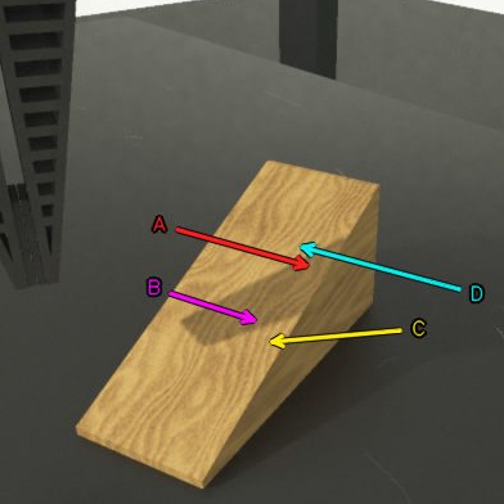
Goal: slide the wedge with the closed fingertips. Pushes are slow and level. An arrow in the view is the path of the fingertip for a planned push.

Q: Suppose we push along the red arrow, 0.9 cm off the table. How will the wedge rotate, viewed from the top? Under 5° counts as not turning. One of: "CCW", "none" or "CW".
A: CW
